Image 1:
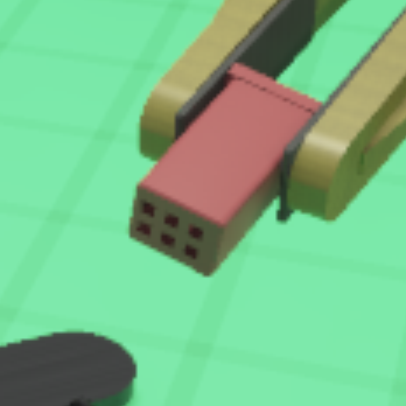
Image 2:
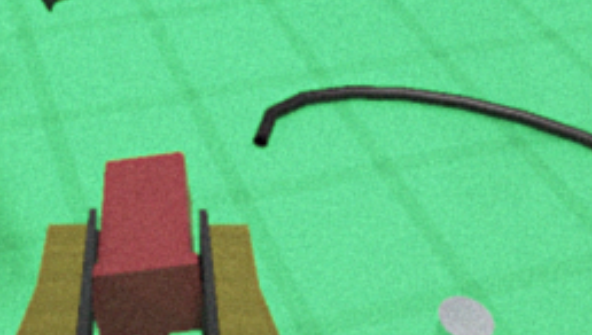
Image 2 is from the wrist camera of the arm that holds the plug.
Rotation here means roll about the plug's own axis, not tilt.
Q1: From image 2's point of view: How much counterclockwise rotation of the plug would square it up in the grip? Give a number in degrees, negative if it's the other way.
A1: -9
